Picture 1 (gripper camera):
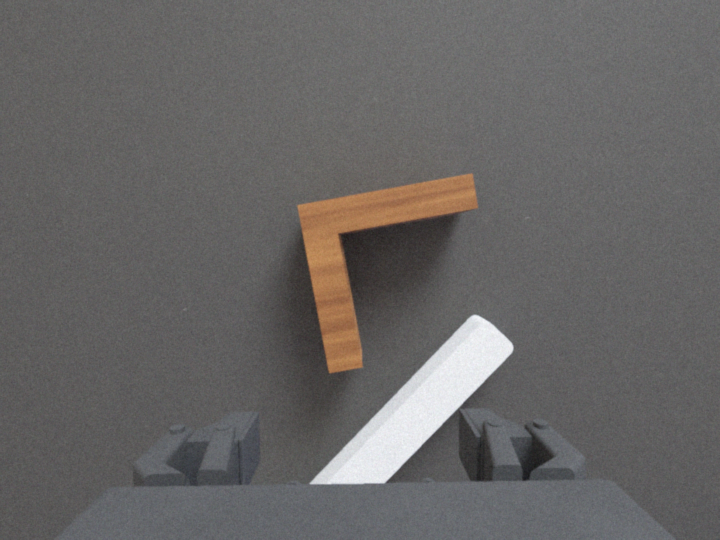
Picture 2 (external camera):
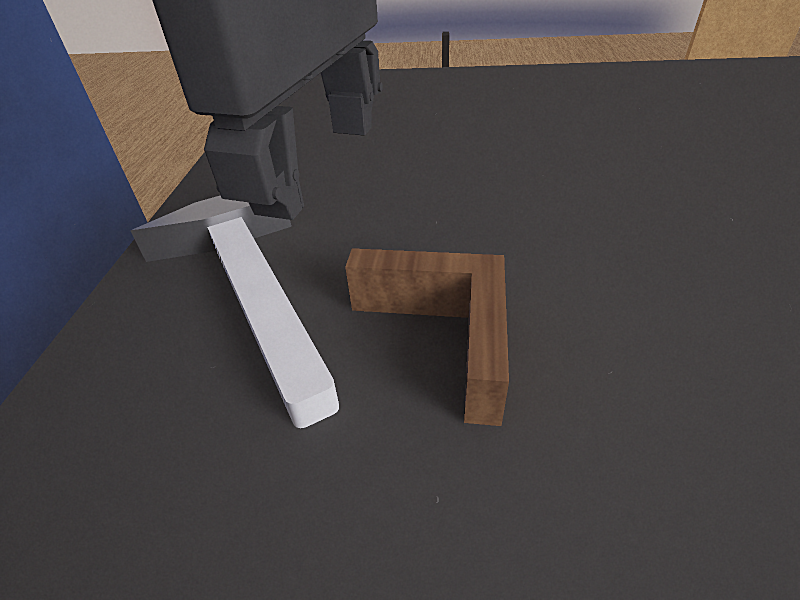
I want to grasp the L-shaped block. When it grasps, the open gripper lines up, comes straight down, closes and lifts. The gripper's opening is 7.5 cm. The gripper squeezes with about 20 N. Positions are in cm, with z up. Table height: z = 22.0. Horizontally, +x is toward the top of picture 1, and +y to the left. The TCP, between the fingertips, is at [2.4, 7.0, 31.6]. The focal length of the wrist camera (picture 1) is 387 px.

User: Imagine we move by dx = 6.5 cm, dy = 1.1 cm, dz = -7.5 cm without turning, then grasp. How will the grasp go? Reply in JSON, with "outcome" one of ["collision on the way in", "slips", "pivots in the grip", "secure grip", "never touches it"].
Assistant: {"outcome": "secure grip"}

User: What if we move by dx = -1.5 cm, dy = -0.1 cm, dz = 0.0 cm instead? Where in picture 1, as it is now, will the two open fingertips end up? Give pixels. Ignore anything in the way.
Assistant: [263, 473] and [460, 470]

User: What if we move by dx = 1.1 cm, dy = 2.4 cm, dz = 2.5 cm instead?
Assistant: [161, 440] and [402, 436]
